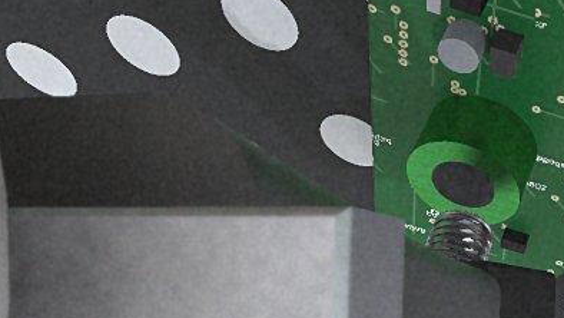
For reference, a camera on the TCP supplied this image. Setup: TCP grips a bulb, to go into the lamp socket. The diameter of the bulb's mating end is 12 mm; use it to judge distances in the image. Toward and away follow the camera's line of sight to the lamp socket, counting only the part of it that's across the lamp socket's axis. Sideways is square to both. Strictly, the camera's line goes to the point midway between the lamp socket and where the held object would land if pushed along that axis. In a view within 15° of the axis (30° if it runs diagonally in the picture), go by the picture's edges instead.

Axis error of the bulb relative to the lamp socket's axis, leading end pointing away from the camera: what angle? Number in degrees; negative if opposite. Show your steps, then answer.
Leading end at (464, 229)
10 mm back along its center line: (451, 269)
If it were straight, that would be at (447, 269)
The difference has a component of 1.2 px nearer to the camera
At about 3.0 px/mm, that's 1.2 / 3.0 = 0.4 mm
Its rear end leans asin(0.4 / 10) = 2° that way, so its leading end points further from the camera
Answer: 2
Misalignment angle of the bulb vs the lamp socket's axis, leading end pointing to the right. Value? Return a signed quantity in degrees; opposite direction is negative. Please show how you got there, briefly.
Leading end at (464, 229)
10 mm back along its center line: (451, 269)
If it were straight, that would be at (447, 269)
The difference has a component of 3.0 px to the right
At about 5.5 px/mm, that's 3.0 / 5.5 = 0.5 mm
Its rear end leans asin(0.5 / 10) = 3° that way, so its leading end points to the left
Answer: -3
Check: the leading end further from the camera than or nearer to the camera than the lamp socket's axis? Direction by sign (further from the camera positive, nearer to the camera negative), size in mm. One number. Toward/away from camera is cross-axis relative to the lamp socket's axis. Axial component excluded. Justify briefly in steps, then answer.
Leading end at (464, 229), lamp socket at (463, 185)
Gap along the axis ≈ 7.7 mm
Pushed straight in, it lands at (476, 200)
Its miss has a component of 8.3 px further from the camera
Scale that way ≈ 3.2 px/mm
Offset = 8.3 / 3.2 = 2.6 mm
Answer: 2.6
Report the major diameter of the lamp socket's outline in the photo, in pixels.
67
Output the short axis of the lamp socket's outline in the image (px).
41
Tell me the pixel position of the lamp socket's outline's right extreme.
(493, 198)
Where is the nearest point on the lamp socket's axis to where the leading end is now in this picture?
(450, 214)
